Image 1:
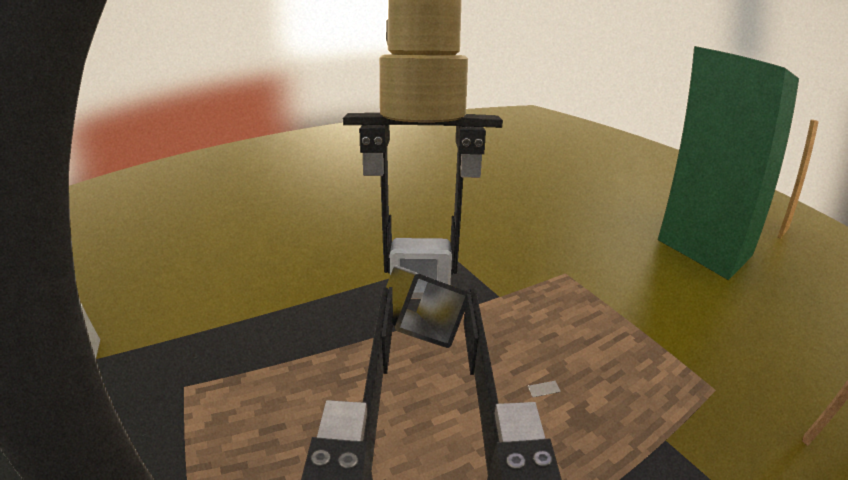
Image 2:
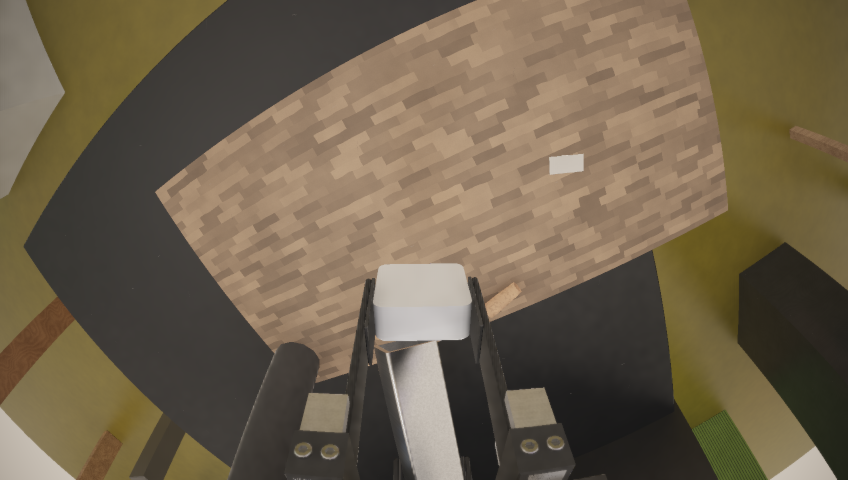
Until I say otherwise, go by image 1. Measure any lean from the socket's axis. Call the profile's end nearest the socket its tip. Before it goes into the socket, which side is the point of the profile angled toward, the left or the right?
It's angled toward the left.

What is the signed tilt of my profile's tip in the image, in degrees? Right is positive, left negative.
-9°

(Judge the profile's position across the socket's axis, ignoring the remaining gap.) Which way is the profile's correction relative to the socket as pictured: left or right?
Right

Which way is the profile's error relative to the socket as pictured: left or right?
Left

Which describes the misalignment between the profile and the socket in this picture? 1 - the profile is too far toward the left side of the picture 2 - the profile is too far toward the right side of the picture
1

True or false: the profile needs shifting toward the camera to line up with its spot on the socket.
True

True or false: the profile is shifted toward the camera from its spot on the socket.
False

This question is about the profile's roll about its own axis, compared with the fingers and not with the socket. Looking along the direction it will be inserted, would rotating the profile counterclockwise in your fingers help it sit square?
Yes

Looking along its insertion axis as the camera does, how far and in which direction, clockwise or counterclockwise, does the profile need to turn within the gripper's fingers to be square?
It needs to turn 20° counterclockwise in the fingers.

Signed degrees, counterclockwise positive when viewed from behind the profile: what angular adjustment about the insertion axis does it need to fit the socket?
+22

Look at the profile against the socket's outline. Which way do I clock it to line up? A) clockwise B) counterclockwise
B

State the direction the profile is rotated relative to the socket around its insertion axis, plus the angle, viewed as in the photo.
clockwise, 22°

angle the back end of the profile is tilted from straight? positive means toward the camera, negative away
+27°

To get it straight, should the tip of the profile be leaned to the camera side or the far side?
Lean it 27° to the camera side.

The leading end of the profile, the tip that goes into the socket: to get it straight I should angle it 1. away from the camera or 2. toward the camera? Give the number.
2
